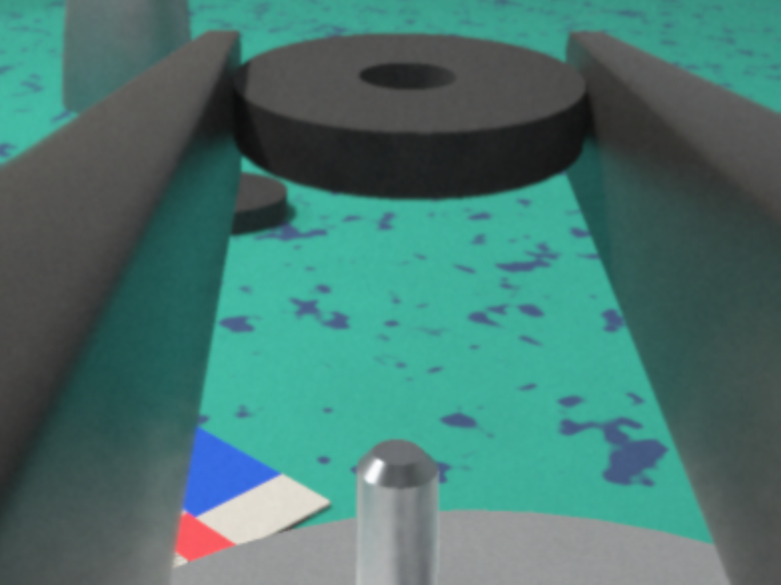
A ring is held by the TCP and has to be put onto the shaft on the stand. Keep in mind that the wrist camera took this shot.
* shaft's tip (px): x=397, y=451
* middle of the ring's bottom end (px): x=406, y=136
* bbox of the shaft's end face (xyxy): [372, 439, 422, 465]
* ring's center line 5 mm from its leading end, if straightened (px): x=407, y=91
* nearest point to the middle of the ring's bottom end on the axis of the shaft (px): x=398, y=134
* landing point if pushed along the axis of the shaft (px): x=406, y=456
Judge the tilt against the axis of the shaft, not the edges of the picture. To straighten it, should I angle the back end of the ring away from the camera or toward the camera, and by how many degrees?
Away from the camera, 4 degrees
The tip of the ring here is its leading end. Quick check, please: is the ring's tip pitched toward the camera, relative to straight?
No
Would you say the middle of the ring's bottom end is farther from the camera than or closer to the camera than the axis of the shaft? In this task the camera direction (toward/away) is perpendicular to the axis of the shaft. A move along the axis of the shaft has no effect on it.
closer
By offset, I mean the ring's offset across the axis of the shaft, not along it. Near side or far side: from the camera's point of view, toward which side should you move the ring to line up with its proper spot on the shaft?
Far side
